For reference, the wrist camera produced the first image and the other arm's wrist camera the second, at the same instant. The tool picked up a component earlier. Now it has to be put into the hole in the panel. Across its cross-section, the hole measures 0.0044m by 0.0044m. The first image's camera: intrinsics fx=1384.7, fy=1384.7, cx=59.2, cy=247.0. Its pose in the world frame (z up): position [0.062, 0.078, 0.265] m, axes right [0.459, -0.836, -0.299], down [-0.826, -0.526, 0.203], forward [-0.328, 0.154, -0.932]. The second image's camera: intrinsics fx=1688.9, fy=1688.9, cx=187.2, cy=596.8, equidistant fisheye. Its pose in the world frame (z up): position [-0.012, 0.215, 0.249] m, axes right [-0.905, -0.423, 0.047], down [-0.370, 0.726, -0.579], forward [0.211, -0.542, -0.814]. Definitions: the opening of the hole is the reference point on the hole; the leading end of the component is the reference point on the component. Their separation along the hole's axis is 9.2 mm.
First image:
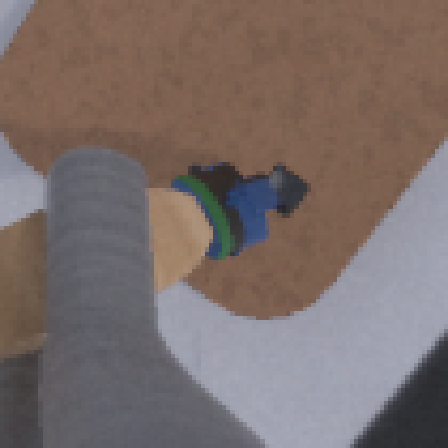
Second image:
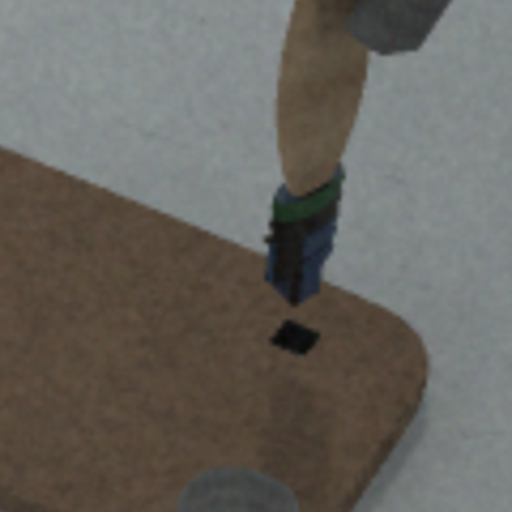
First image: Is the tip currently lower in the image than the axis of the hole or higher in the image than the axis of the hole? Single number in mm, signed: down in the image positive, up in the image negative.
-1

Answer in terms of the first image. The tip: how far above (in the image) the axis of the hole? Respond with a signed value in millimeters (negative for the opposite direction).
1

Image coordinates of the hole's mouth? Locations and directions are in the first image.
(282, 190)

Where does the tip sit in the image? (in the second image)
(295, 288)

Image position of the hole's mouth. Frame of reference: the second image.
(295, 338)

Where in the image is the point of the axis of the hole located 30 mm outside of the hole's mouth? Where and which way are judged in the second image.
(322, 134)

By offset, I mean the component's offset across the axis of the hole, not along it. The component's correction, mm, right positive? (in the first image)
1 mm

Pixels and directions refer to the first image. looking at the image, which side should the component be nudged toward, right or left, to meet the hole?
right

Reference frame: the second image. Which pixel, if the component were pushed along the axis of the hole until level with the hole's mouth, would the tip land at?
(288, 346)

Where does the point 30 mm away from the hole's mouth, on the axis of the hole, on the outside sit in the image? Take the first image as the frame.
(234, 244)

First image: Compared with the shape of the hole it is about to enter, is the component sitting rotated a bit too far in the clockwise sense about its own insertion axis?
Yes

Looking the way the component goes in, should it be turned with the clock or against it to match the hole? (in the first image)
Against it

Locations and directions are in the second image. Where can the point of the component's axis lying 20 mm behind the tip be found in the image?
(310, 170)

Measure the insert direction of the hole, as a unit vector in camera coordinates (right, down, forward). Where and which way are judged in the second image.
[-0.05, 0.58, 0.81]

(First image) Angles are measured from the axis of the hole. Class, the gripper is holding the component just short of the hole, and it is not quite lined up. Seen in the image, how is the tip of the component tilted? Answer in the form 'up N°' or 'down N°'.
down 2°

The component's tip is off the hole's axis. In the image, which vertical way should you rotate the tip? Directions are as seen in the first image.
Up

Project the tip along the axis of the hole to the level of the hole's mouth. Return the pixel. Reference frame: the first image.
(271, 181)

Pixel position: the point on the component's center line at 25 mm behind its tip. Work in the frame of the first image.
(168, 230)

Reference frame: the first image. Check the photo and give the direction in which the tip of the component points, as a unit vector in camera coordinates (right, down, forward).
[0.45, -0.16, 0.88]

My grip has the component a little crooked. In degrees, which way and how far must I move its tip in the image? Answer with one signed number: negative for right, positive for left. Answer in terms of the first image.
9°

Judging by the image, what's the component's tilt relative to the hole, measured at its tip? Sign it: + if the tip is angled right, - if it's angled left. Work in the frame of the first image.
9°

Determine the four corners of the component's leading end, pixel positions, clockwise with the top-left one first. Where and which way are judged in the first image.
(233, 188), (263, 170), (281, 202), (251, 220)

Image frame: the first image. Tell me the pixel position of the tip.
(257, 195)

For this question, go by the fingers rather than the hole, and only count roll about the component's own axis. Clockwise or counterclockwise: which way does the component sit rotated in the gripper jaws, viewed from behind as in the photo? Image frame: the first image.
Clockwise

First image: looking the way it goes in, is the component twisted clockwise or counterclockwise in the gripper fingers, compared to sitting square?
clockwise

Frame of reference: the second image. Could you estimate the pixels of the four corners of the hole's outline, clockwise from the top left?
(286, 319), (321, 334), (303, 357), (268, 342)
